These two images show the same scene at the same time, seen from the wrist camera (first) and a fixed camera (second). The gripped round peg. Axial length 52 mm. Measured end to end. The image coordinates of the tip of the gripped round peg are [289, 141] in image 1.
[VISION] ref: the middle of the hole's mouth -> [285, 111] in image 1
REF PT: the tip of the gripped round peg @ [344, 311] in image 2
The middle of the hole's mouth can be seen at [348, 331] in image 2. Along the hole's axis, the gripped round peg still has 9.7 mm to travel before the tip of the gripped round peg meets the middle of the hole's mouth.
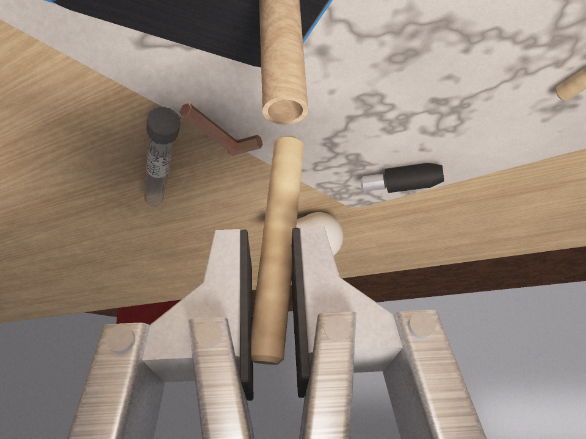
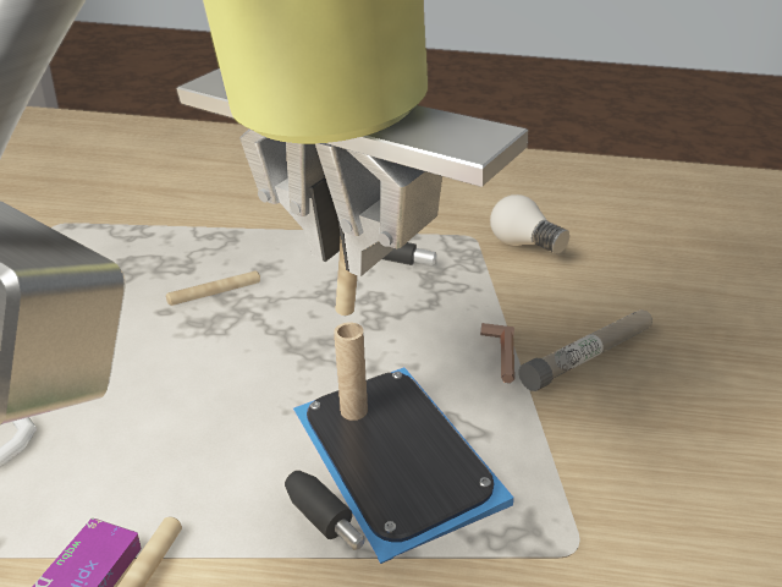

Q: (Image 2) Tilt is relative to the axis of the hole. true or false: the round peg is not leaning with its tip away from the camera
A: false
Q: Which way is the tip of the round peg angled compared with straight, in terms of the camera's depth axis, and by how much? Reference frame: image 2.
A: Away from the camera, 5°
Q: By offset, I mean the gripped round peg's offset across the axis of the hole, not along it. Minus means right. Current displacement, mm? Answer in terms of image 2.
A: 1.0 mm
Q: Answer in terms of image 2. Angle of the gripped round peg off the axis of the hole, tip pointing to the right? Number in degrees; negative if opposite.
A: -7
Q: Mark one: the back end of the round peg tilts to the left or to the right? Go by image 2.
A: right
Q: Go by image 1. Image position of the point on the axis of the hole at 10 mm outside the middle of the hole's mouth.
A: [287, 144]
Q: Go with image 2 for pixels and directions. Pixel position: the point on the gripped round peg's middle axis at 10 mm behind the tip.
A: [346, 290]
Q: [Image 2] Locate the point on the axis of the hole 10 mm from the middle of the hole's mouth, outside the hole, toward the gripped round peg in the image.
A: [347, 310]
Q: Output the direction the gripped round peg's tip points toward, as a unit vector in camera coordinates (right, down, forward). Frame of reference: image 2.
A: [-0.10, 0.79, 0.61]
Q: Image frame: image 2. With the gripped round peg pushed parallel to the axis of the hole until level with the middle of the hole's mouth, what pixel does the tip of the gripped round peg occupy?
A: [346, 331]
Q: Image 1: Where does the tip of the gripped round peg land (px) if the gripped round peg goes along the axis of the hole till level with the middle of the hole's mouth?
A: [287, 108]
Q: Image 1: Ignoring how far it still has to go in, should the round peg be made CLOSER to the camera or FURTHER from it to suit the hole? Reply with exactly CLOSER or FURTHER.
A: FURTHER
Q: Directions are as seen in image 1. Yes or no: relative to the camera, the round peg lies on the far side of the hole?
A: No
